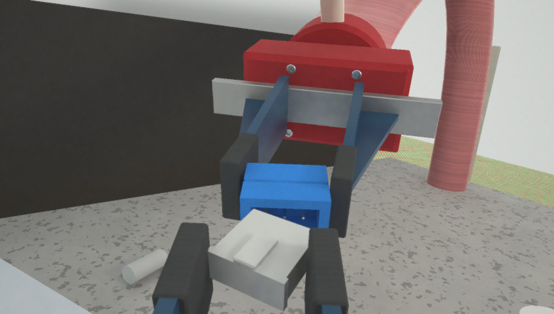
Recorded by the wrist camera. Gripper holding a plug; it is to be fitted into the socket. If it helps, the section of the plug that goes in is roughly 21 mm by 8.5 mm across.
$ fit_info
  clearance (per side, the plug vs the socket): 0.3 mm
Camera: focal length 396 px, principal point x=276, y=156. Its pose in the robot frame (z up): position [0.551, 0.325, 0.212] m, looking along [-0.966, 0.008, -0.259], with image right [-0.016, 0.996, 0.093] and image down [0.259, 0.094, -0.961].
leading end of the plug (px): x=285, y=231
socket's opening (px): x=284, y=220
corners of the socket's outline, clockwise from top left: x=250, y=207, x=319, y=209, x=317, y=233, x=250, y=230
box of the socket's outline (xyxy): [250, 207, 319, 233]
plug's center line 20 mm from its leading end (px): x=247, y=275
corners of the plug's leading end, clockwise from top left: x=254, y=208, x=319, y=231, x=317, y=255, x=254, y=231
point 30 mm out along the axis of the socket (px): x=282, y=293
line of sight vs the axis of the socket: 37 deg
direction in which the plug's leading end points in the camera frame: [0.48, -0.41, 0.78]
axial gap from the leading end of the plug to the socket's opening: 11 mm
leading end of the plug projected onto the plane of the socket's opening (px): x=286, y=209
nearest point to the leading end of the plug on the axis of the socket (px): x=283, y=242
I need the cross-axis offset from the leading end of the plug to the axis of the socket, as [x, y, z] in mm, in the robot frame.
[-1.0, 0.0, -4.3]
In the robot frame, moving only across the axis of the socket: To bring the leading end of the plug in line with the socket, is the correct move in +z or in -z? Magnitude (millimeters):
-z, 4 mm
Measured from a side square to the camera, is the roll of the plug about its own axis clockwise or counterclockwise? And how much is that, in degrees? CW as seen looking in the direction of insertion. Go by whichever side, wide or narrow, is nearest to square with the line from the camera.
counterclockwise, 29 deg
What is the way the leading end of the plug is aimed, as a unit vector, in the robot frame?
[-0.86, 0.45, 0.23]
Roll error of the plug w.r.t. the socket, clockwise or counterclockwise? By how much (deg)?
0 deg
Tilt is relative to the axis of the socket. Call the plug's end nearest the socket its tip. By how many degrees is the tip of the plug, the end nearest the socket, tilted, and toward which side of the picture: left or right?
27° to the right
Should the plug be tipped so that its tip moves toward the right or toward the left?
Its tip should move toward the left.
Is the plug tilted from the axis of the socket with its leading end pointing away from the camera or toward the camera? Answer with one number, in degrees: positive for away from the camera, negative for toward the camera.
0
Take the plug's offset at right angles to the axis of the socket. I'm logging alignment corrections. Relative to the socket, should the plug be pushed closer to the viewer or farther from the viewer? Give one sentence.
It should be pushed farther from the viewer.
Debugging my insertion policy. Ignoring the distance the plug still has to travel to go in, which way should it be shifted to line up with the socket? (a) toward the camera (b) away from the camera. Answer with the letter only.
b
